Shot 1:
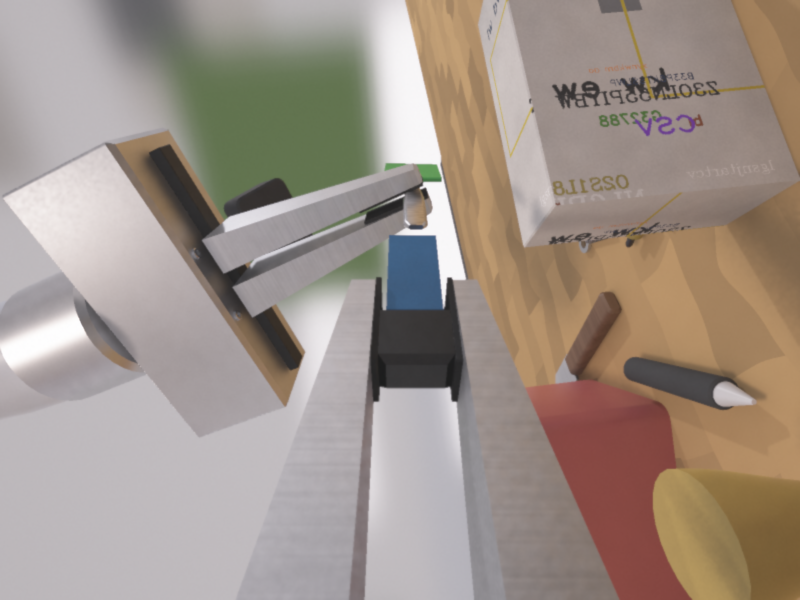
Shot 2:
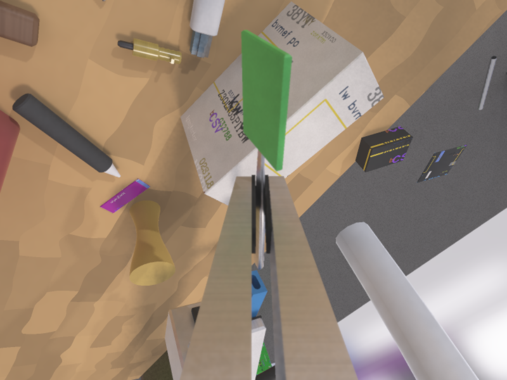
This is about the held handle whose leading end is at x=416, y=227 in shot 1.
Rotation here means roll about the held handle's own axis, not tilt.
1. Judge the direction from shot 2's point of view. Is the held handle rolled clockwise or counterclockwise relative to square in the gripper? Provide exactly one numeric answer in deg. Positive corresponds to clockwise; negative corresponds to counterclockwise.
-24
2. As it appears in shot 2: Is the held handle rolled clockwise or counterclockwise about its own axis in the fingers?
counterclockwise
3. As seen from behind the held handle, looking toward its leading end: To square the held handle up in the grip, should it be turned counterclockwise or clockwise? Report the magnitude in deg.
24 degrees clockwise
